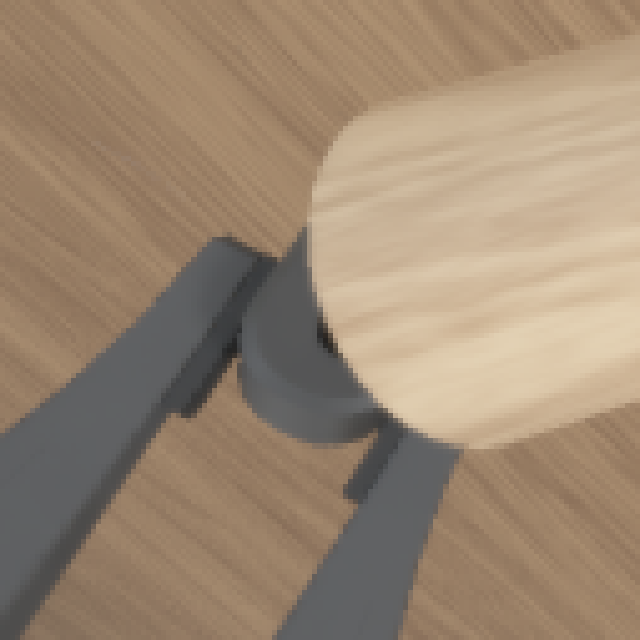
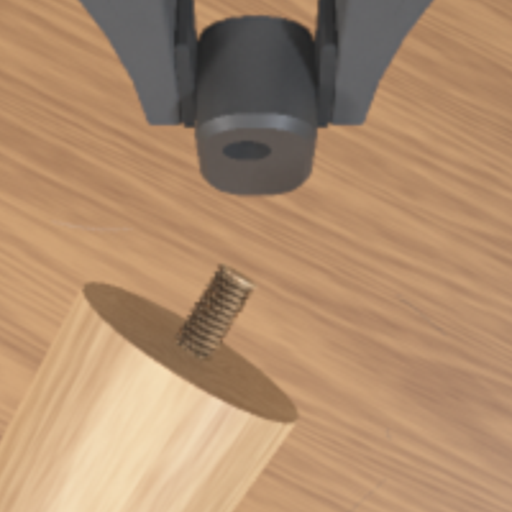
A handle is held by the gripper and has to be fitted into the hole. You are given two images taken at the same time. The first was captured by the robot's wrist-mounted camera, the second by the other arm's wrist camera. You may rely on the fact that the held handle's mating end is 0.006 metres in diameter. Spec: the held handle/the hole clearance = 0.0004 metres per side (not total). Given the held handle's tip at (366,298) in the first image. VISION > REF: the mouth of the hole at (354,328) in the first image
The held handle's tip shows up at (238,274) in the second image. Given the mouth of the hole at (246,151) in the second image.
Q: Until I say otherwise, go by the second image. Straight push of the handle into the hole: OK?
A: Not yet. Swing the handle's tail end 31 deg right and 23 deg toward the camera, pivoting on its tip. Move the handle 1 mm right and 2 mm away from the camera. Then guide it straight in.
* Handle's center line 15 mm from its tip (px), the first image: (490,261)
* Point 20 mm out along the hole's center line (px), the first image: (369,270)
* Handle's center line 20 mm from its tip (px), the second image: (158,403)
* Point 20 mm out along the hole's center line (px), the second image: (246,291)
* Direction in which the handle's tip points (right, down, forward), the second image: [0.53, -0.85, -0.04]
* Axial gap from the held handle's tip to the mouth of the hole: 18 mm
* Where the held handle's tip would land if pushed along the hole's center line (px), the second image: (239,145)
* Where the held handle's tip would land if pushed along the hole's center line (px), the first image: (352,348)

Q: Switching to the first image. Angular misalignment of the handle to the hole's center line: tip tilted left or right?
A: Left

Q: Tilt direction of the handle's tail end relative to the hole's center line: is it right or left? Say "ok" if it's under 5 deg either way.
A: Right
